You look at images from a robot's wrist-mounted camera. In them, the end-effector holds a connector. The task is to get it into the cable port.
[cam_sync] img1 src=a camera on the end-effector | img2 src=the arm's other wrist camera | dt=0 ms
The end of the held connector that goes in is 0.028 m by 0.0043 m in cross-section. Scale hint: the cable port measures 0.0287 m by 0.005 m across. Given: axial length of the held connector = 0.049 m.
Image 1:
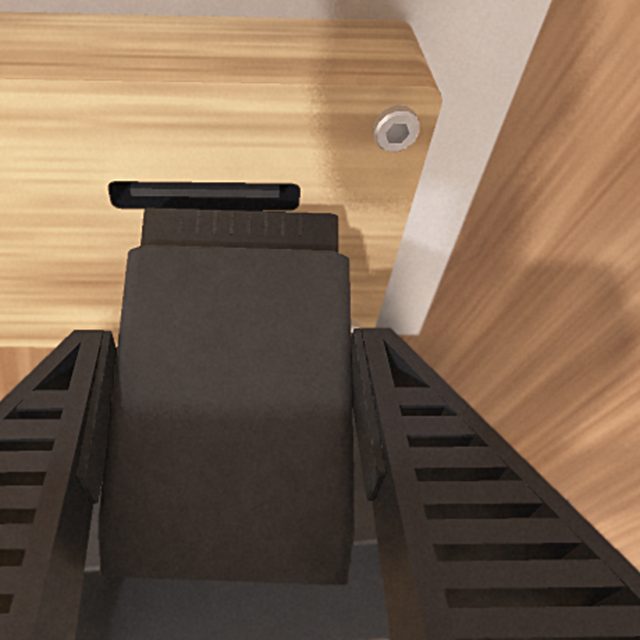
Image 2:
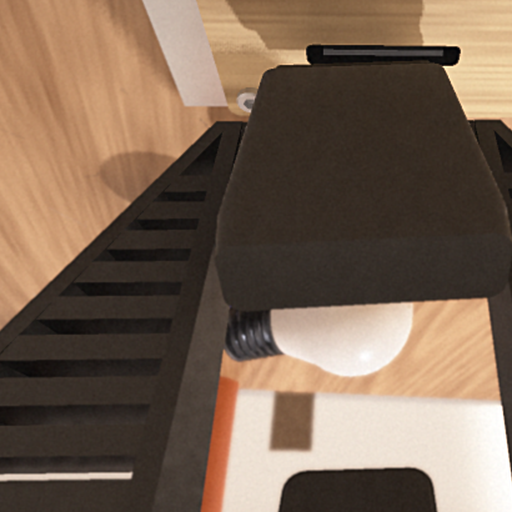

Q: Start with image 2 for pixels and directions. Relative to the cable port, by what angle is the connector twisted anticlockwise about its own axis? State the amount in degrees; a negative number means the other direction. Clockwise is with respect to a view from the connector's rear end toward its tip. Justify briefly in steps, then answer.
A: Across its tip, its midline runs from [275, 75] to [431, 70]
Matched to the cable port, that would run from [275, 74] to [430, 72]
So it's rolled about 1° anticlockwise
Final answer: 1
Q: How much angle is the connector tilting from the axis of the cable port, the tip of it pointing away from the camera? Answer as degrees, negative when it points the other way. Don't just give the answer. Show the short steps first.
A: If it were straight, the connector would be seen about 44° from end-on
It's seen about 23° from end-on
Its rear end leans 44 - 23 = 21° nearer to the camera, so its tip points further from the camera
Final answer: 21
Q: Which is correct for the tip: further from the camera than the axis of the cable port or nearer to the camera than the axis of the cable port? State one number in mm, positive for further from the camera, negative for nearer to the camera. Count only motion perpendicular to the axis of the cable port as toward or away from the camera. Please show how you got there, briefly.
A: Image 2: tip at [353, 73], cable port at [383, 55]
Image 1: tip at [241, 217], cable port at [205, 196]
Let g be the gap along the axis, d the offset away from image 2's camera, and s the offset to the right in image 2
s ≈ -5.4 mm
In image 2 it looks 2.9 mm out along the axis: 0.67 g + 0.74 d + 0.03 s = 2.9
In image 1 it looks 2.5 mm out along the axis: 0.59 g - 0.8 d + 0.09 s = 2.5
Solving: g = 4.8 mm, d = -0.2 mm
Final answer: -0.2
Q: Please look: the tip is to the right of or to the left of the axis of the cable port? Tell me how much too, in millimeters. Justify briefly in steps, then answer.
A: Tip at [353, 73], cable port at [383, 55]
Gap along the axis ≈ 4.9 mm
Pushed straight in, it lands at [354, 55]
Its miss has a component of 29.1 px to the left
Scale that way ≈ 5.36 px/mm
Offset = 29.1 / 5.36 = 5.4 mm
Final answer: 5.4 mm left
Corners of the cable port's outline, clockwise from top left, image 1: [106, 180], [301, 183], [298, 211], [111, 208]
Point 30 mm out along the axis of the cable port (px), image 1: [195, 351]
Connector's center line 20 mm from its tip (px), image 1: [235, 347]
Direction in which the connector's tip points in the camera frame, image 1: [0.04, -0.95, 0.30]
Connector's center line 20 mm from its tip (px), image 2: [357, 127]
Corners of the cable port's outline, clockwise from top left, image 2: [305, 44], [462, 46], [457, 66], [307, 64]
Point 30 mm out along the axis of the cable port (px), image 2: [388, 190]
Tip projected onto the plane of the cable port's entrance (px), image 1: [241, 197]
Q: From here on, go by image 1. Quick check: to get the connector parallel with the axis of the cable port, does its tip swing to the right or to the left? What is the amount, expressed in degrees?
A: 2 degrees left
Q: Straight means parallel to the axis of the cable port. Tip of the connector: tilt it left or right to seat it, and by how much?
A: Left by 2°
